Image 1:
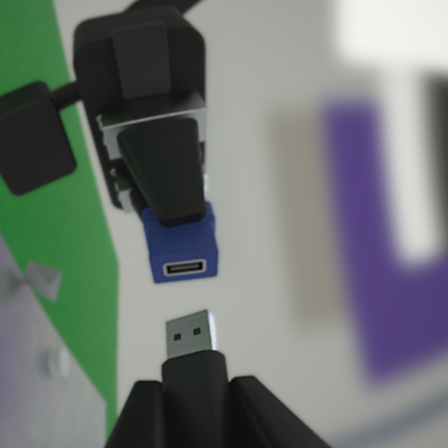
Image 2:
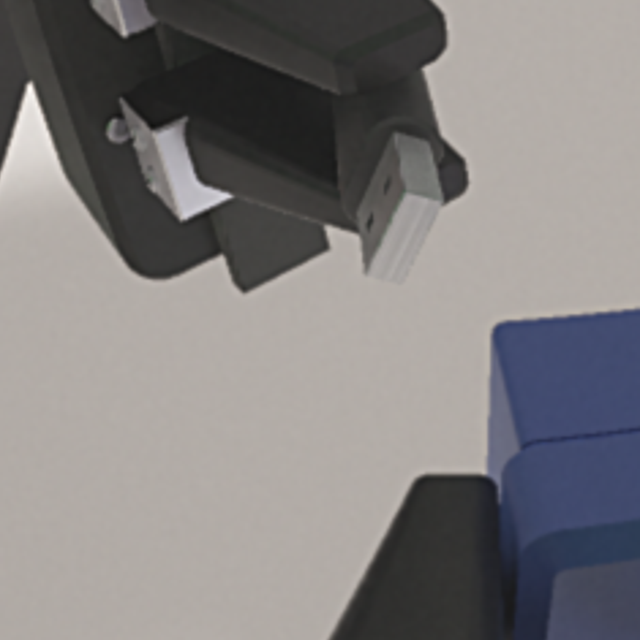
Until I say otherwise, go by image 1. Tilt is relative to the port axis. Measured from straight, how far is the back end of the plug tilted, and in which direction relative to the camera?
2°, toward the camera
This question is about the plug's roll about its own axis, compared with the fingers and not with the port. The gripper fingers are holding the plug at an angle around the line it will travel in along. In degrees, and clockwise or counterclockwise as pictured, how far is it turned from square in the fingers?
30 degrees, counterclockwise
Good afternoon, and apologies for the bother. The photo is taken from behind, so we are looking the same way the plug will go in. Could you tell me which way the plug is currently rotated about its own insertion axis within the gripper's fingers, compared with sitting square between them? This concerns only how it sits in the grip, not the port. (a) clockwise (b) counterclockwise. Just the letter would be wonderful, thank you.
b
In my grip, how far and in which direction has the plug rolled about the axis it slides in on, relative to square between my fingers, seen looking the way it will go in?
30° counterclockwise
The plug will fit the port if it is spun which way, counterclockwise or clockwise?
clockwise
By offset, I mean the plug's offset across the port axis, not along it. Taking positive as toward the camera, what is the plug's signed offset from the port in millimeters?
+12.9 mm
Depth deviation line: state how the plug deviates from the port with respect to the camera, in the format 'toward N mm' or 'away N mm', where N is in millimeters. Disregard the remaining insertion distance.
toward 12.9 mm
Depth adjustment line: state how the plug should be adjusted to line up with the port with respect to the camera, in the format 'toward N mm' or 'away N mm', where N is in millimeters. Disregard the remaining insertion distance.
away 12.9 mm
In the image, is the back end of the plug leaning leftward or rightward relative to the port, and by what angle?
Leftward, 2°
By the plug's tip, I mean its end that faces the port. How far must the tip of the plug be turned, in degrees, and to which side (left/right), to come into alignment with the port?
2 degrees, left
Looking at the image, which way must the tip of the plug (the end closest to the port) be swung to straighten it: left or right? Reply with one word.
left
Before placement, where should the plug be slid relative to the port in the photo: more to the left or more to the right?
It should be slid more to the right.
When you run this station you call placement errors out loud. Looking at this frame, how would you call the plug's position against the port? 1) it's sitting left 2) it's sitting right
1
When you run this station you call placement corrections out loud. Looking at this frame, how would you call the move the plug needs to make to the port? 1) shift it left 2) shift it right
2
